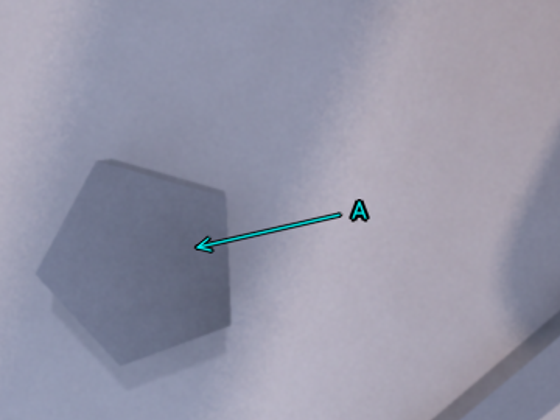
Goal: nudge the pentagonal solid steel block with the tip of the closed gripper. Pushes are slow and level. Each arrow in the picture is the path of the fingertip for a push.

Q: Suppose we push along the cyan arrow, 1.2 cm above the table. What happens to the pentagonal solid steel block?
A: It slides along with almost no turn.
